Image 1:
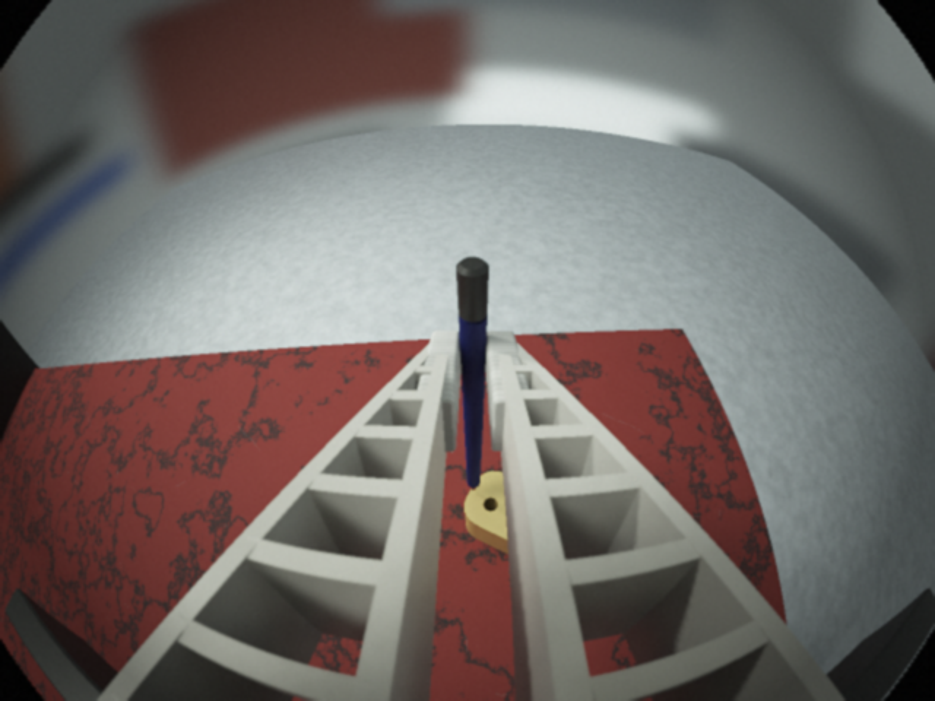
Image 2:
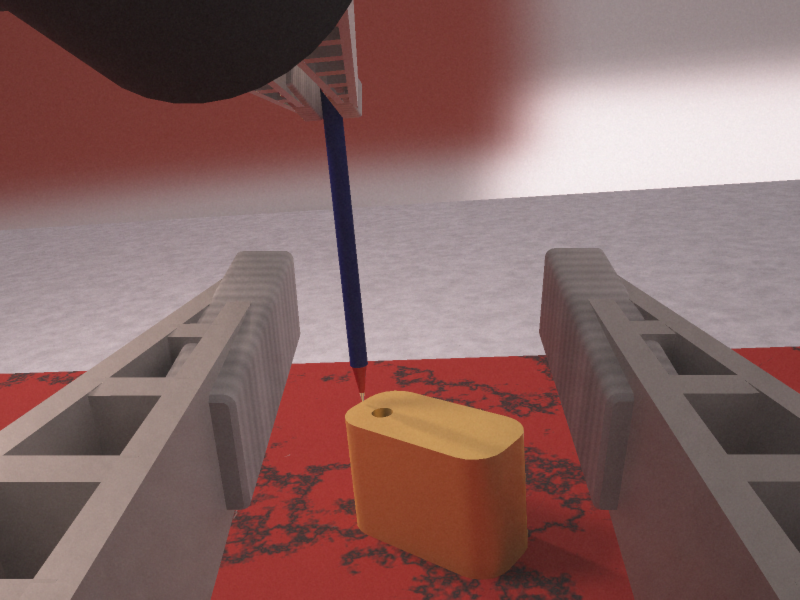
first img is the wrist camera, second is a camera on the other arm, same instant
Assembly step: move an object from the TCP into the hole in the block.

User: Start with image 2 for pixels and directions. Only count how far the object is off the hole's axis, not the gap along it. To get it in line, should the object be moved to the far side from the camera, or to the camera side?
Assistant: To the camera side, 9.8 mm.

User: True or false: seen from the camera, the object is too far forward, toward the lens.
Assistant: False

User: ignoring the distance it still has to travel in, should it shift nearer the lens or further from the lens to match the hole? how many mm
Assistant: nearer the lens, 9.8 mm

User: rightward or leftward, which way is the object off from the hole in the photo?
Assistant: leftward

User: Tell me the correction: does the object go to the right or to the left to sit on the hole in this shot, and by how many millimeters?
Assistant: To the right, 7.1 millimeters
